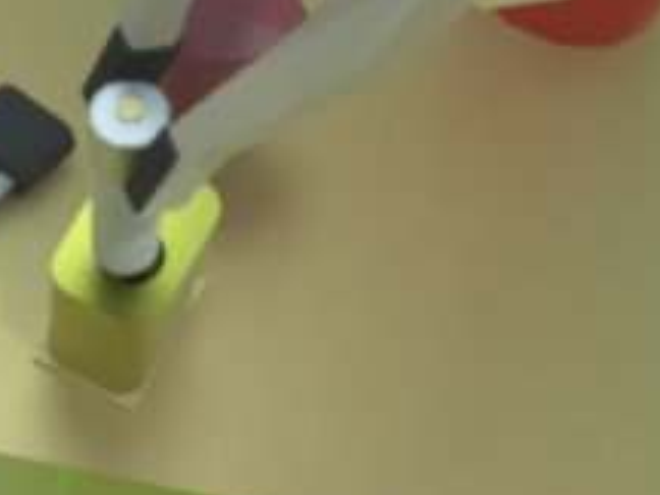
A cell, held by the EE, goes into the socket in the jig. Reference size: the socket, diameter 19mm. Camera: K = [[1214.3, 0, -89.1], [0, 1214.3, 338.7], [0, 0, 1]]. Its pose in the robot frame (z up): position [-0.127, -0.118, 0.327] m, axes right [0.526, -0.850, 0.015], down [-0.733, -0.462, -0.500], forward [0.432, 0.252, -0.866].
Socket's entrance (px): (131, 253)
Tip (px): (124, 244)
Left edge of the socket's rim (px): (98, 248)
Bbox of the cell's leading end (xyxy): [91, 215, 158, 274]
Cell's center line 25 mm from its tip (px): (126, 199)
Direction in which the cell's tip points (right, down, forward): [0.14, 0.39, 0.91]
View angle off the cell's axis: 27°
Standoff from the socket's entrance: 8.1 mm
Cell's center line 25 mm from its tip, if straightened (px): (131, 203)
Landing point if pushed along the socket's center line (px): (122, 256)
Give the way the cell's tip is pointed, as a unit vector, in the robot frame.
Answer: [0.19, -0.07, -0.98]
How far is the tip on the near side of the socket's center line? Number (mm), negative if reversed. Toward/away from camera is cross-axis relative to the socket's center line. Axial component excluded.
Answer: 1.4
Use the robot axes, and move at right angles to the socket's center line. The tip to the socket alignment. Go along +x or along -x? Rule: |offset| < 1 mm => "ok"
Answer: +x
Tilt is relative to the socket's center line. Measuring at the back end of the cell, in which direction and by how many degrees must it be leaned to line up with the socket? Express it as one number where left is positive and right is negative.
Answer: -4°
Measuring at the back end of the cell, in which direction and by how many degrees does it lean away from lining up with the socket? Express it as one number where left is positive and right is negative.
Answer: +4°
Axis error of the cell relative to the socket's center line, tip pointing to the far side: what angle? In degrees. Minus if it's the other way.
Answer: -2
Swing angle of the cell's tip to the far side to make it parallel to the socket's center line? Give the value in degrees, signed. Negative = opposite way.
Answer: 2
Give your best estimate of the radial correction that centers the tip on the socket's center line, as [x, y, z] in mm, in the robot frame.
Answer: [2.0, -1.9, 0.4]
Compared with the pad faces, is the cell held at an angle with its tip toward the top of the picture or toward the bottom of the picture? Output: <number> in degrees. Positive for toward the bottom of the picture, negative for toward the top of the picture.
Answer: 3
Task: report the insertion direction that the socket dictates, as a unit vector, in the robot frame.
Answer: [0.20, 0.00, -0.98]
